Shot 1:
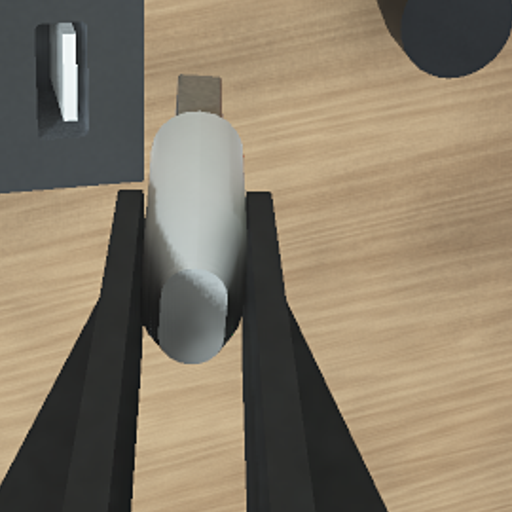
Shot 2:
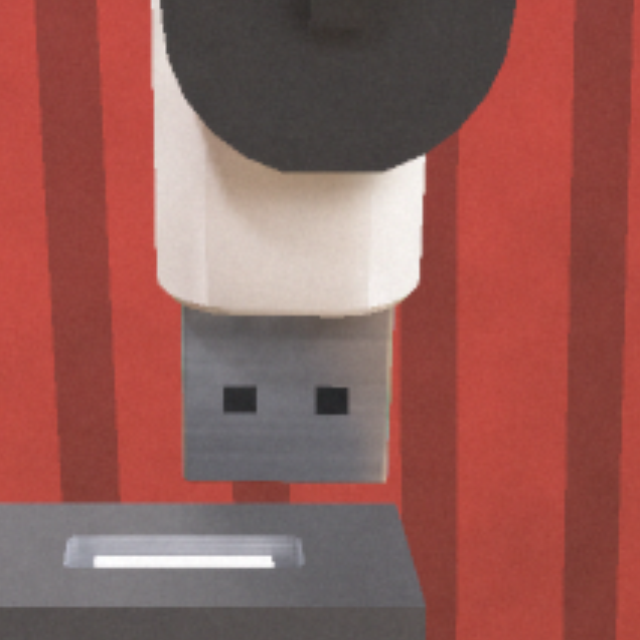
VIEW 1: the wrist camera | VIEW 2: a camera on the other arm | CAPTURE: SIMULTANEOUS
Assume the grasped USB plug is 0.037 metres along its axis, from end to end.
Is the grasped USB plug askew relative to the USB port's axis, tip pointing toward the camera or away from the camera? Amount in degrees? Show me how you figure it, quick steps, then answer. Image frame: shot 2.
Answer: If it were straight, the grasped USB plug would be seen about 73° from end-on
It's seen about 60° from end-on
Its rear end leans 73 - 60 = 13° toward the camera, so its tip points away from the camera
=> Away, 13°

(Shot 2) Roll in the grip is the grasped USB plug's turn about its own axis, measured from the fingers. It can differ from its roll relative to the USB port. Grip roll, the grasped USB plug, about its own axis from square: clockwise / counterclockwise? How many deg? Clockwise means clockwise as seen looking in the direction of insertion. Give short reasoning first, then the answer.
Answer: Across its tip, its midline runs from [184, 464] to [385, 467]
Square in the fingers, that would run from [184, 467] to [385, 465]
So it's rolled about 3° clockwise
=> Clockwise, 3°

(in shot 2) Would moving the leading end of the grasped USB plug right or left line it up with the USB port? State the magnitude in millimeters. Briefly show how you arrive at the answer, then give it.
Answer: Tip at [285, 466], USB port at [183, 551]
Gap along the axis ≈ 0.6 mm
Pushed straight in, it lands at [284, 475]
Its miss has a component of 100.1 px right
Scale that way ≈ 17.61 px/mm
Offset = 100.1 / 17.61 = 5.7 mm
=> Left, 5.7 mm

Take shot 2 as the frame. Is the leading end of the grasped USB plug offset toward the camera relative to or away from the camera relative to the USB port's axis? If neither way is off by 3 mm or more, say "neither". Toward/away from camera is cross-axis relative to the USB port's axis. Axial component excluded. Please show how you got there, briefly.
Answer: Shot 2: tip at [285, 466], USB port at [183, 551]
Shot 1: tip at [196, 127], USB port at [62, 81]
Let g be the gap along the axis, d the offset away from shot 2's camera, and s the offset to the right in shot 2
s ≈ 5.7 mm
In shot 2 it looks 5.1 mm out along the axis: 0.94 g + 0.33 d - 0.01 s = 5.1
In shot 1 it looks 11.7 mm across the axis (right is positive): 0.95 d - 0.3 s = 11.7
Solving: g = 0.5 mm, d = 14.1 mm
=> Away
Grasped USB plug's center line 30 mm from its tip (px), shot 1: [193, 273]
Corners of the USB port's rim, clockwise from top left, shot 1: [34, 24], [87, 21], [88, 136], [38, 140]
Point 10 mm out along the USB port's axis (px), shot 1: [76, 122]
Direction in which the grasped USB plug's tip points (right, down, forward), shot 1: [0.00, -0.39, 0.92]
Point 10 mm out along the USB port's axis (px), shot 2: [183, 372]
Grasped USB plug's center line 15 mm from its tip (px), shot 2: [288, 235]
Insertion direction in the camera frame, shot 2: [0.00, 0.95, 0.31]
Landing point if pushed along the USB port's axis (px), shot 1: [194, 124]
